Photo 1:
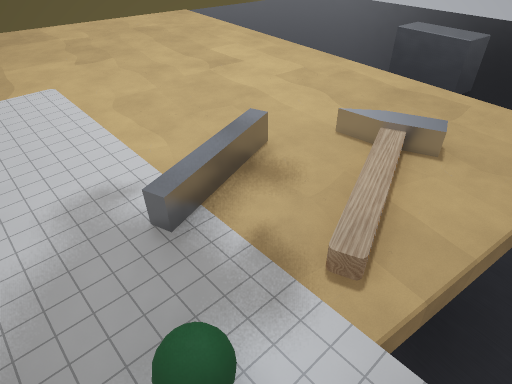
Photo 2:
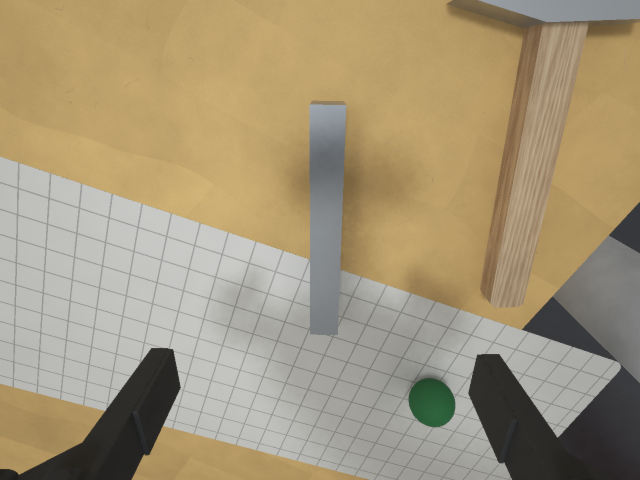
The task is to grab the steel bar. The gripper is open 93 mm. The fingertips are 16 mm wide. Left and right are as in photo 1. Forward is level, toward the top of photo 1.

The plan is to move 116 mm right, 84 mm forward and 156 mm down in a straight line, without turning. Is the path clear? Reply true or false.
false
